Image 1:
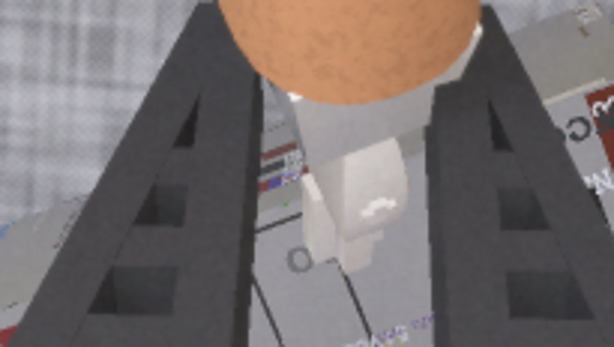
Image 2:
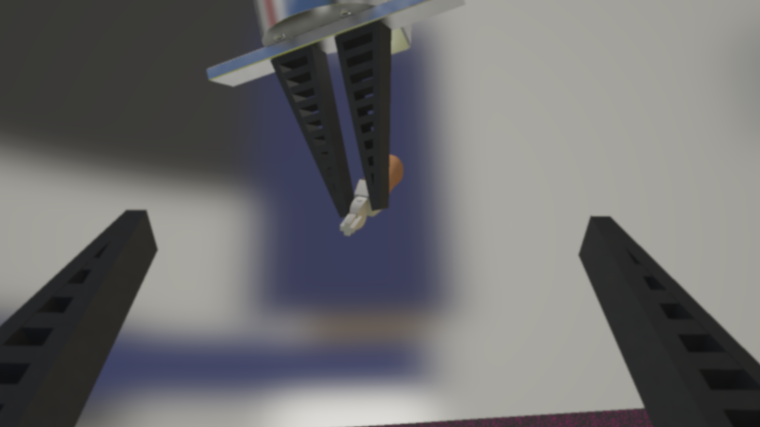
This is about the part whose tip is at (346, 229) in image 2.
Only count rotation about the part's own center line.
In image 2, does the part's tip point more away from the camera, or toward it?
Toward
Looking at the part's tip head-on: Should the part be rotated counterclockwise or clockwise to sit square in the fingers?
Counterclockwise
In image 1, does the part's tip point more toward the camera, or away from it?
Away
